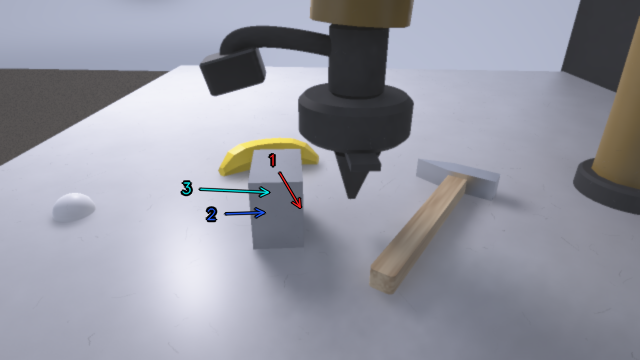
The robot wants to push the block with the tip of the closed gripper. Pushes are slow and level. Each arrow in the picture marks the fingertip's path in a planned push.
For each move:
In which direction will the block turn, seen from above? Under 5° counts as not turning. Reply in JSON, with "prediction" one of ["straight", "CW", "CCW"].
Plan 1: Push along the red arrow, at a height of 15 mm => {"prediction": "CW"}
